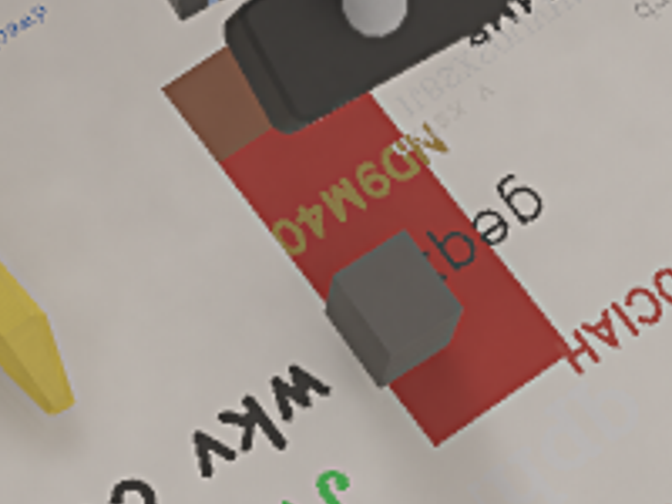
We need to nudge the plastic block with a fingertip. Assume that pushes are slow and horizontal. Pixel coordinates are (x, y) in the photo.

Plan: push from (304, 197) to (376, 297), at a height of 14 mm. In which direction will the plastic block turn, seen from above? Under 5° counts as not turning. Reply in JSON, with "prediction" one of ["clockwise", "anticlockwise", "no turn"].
{"prediction": "no turn"}
